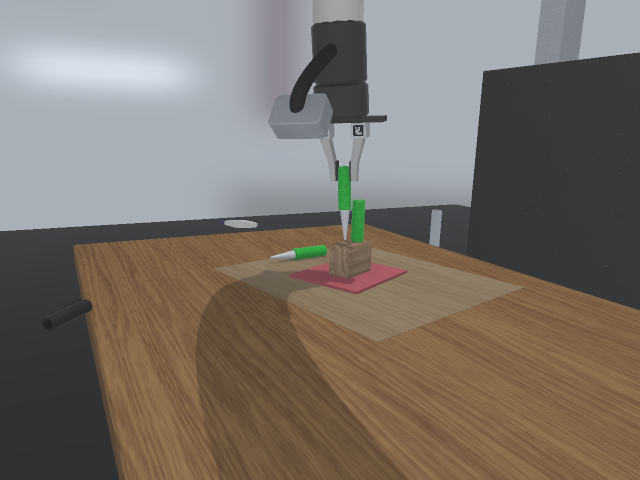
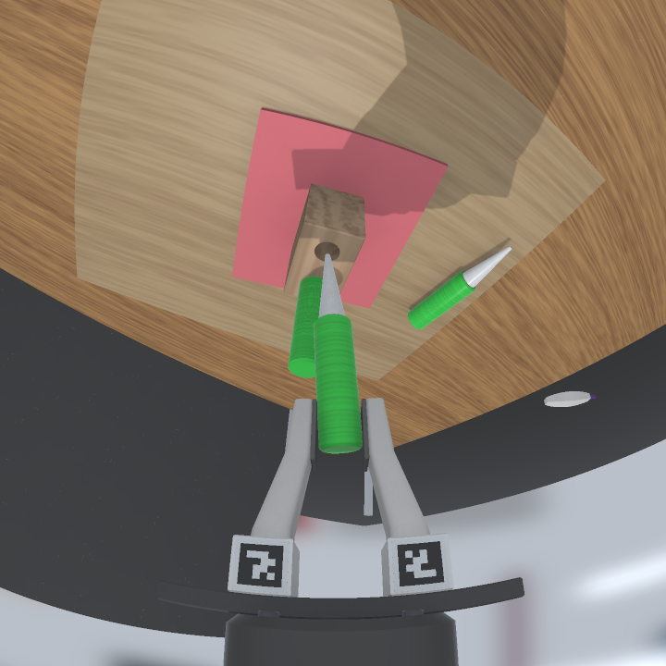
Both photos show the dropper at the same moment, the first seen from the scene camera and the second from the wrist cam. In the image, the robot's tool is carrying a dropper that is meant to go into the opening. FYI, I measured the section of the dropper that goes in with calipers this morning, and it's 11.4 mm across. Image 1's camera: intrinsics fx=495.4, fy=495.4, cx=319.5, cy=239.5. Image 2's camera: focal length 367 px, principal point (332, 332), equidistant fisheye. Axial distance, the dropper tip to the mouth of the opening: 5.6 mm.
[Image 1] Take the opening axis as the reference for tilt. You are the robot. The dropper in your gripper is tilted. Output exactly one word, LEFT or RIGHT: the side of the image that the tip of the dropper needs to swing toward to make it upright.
LEFT
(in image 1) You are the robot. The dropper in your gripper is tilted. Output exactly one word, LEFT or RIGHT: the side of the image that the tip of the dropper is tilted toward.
RIGHT
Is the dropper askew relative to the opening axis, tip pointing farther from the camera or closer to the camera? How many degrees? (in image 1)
closer, 10.6°
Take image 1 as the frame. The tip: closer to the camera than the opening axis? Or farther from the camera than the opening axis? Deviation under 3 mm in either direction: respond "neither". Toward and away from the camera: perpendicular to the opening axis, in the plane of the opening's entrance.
neither
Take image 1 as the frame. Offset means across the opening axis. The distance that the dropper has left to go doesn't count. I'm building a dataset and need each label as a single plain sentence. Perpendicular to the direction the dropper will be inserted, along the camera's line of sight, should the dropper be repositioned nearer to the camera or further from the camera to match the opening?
It should be repositioned further from the camera.
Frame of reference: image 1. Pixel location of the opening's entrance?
(346, 244)
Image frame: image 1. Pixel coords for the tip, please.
(345, 240)
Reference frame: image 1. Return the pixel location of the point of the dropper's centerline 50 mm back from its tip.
(344, 197)
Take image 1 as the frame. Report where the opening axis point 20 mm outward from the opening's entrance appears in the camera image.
(346, 227)
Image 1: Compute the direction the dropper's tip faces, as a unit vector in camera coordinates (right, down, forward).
[0.01, 1.00, 0.03]
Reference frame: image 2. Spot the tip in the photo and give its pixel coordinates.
(327, 255)
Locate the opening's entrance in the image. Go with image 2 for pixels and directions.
(327, 251)
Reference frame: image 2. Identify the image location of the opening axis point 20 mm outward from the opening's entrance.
(324, 281)
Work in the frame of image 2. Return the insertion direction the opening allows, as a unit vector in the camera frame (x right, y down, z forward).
[0.04, -0.79, 0.62]
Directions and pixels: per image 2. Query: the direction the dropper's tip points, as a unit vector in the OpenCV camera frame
[-0.06, -0.87, 0.48]
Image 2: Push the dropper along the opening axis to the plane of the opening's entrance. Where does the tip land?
(328, 247)
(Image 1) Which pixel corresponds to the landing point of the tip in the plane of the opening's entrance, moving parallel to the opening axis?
(344, 244)
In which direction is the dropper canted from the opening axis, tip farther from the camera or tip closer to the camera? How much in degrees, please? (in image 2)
closer, 8.7°
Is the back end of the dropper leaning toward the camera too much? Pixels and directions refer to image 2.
No
